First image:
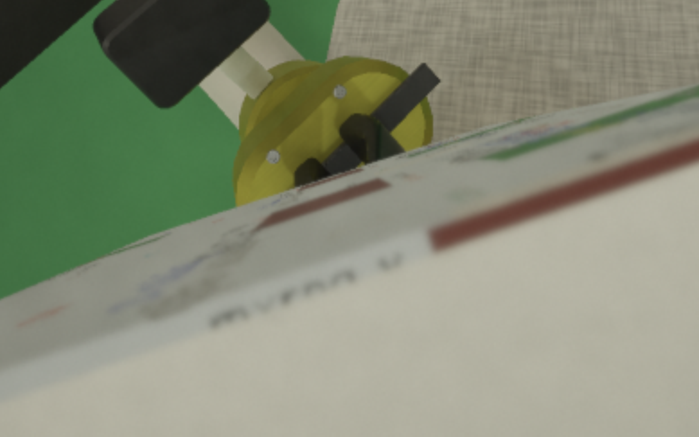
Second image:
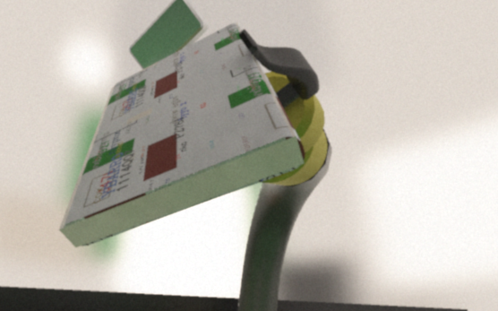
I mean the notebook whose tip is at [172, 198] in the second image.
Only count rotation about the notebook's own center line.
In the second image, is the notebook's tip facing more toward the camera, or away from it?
toward
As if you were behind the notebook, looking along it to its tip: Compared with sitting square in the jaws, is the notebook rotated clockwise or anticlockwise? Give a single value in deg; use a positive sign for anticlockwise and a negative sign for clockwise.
17
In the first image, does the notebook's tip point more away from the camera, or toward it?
away
